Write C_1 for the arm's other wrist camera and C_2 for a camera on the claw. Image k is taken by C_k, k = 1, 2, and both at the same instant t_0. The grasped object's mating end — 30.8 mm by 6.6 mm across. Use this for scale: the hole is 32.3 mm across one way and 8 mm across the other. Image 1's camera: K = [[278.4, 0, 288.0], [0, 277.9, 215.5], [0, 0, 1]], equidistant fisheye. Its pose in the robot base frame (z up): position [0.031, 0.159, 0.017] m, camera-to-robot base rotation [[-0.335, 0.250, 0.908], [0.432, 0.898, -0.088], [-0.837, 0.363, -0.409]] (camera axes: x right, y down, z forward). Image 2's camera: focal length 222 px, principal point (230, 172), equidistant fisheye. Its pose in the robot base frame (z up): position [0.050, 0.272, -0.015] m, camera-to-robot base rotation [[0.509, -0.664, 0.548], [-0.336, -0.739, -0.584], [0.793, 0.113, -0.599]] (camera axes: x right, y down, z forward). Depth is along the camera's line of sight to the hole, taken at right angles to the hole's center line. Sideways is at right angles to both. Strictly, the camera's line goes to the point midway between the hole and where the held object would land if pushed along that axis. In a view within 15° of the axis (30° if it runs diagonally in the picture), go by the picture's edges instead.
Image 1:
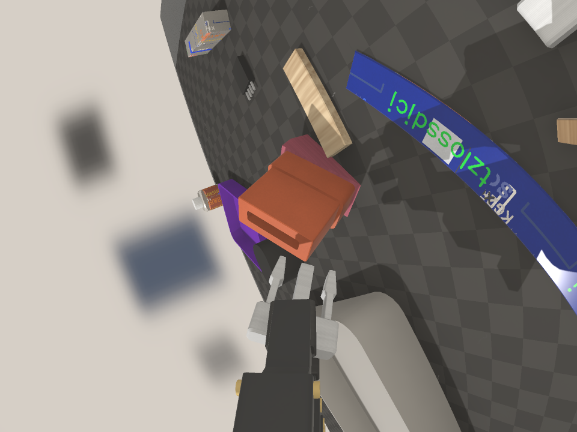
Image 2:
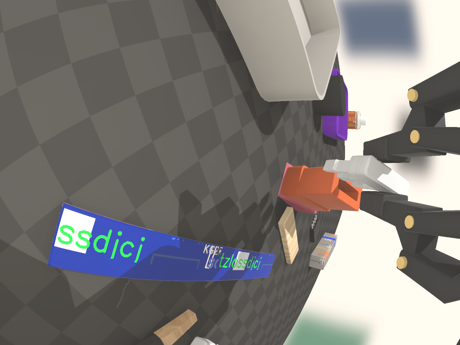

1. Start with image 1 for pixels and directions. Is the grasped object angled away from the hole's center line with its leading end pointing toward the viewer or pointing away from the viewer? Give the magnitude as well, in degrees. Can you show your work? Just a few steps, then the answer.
Leading end at (306, 268)
10 mm back along its center line: (303, 283)
If it were straight, that would be at (295, 283)
The difference has a component of 3.1 px toward the viewer
At about 0.95 px/mm, that's 3.1 / 0.95 = 3.3 mm
Its back end leans asin(3.3 / 10) = 19° that way, so its leading end points away from the viewer
Answer: 19° away

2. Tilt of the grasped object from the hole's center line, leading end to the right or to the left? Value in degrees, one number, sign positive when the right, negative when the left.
-16

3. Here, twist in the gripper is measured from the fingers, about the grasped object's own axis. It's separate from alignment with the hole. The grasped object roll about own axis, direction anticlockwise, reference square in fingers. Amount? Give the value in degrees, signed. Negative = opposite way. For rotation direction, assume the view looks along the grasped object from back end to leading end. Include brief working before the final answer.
Across its leading end, its midline runs from (278, 260) to (333, 275)
Square in the fingers, that would run from (278, 266) to (335, 268)
So it's rolled about 20° clockwise
Answer: -20
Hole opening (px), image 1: (272, 230)
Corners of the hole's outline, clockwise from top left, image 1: (247, 210), (299, 242), (297, 250), (247, 219)
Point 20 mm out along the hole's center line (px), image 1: (247, 257)
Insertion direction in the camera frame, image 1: [0.54, -0.62, 0.57]
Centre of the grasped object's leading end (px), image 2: (341, 173)
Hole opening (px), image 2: (349, 190)
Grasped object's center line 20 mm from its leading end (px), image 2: (360, 175)
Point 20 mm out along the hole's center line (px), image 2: (373, 190)
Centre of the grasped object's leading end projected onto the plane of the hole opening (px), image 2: (332, 174)
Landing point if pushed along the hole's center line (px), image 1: (313, 257)

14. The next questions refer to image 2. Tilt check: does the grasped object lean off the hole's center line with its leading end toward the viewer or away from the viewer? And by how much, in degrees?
24° away

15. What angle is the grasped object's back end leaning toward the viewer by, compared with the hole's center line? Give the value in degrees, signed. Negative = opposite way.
24

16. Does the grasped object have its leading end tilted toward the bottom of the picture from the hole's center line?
No

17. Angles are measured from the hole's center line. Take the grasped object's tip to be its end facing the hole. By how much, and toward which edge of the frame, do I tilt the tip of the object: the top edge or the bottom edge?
6° toward the bottom edge

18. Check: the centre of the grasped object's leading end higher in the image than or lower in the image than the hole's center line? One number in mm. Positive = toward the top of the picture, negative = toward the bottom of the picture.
11.1

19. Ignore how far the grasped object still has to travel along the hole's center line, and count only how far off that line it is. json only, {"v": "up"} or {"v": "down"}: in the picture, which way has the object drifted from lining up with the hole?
{"v": "up"}
